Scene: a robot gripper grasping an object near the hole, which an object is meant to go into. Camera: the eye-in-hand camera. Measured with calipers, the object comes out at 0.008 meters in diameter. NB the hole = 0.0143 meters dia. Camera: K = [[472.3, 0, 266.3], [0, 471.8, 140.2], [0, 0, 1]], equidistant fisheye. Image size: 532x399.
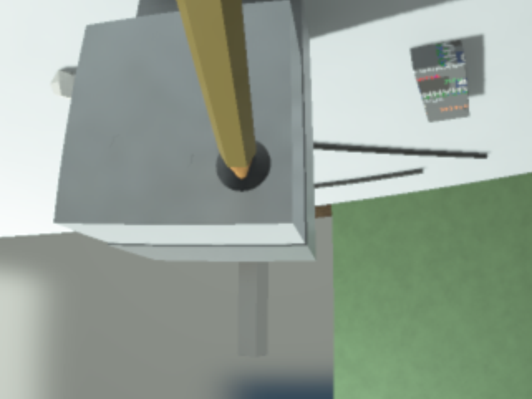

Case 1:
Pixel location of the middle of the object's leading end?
(243, 179)
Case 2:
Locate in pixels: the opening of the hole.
(243, 164)
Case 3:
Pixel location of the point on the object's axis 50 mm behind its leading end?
(223, 75)
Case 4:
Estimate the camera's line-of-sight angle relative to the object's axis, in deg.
19°
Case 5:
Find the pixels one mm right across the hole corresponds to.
3.9
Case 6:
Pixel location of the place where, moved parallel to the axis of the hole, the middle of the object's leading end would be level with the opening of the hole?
(243, 179)
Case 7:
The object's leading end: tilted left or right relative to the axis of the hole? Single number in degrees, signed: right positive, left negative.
-8
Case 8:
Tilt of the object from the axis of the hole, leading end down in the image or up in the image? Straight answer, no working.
down
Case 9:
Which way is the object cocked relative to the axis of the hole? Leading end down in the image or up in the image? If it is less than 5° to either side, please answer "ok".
ok
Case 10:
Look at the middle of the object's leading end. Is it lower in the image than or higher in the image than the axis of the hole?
lower
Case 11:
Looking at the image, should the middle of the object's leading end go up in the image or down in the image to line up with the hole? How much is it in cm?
up, 0.39 cm
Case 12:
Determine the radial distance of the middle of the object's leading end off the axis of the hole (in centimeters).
0.39 cm
